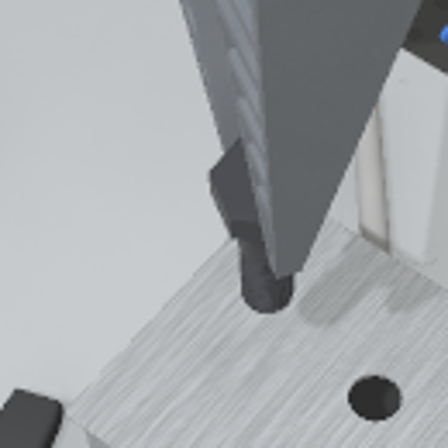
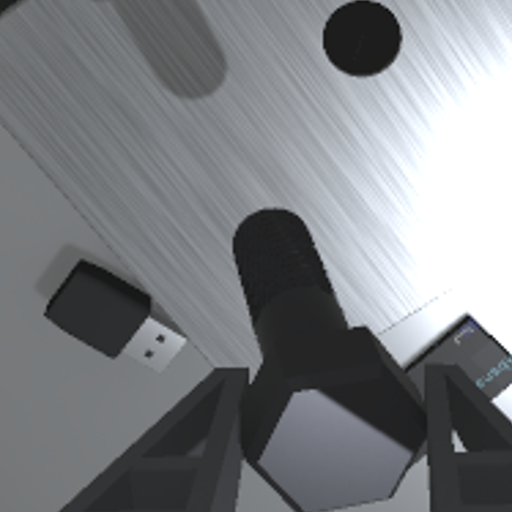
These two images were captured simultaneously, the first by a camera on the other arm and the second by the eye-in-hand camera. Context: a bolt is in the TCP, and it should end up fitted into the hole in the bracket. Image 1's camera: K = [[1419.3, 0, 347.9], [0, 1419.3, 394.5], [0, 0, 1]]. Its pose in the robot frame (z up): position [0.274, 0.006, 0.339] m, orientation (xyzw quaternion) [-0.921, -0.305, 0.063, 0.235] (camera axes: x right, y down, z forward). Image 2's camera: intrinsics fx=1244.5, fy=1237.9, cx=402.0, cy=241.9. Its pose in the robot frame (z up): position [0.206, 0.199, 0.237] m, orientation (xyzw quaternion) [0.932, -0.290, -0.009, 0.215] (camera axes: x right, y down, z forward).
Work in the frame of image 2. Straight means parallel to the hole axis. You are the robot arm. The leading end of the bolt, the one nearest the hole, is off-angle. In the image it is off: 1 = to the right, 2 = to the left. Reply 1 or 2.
2

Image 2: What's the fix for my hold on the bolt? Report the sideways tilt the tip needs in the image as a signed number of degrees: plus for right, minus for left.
8°

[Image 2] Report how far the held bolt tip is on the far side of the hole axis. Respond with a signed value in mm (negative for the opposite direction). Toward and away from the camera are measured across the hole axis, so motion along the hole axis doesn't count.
19.2

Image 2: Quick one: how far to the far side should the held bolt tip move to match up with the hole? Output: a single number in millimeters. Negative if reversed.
-19.2

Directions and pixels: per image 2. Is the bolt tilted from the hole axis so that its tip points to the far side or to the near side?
Near side
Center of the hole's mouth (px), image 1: (375, 397)
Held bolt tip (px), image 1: (267, 291)
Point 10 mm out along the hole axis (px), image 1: (376, 377)
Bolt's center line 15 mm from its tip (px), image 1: (267, 262)
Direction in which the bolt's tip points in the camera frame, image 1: [-0.04, 0.34, 0.94]
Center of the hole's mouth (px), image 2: (362, 39)
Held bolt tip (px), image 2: (271, 242)
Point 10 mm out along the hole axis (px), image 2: (367, 55)
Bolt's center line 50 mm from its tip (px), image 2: (337, 432)
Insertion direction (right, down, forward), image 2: [-0.11, -0.41, 0.91]
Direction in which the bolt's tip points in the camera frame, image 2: [-0.24, -0.43, 0.87]
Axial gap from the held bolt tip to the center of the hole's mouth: 34.8 mm
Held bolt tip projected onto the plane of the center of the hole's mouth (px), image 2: (268, 160)
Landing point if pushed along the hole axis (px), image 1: (271, 366)

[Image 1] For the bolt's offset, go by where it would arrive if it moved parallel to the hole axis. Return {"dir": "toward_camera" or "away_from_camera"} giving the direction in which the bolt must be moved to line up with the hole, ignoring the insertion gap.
{"dir": "toward_camera"}
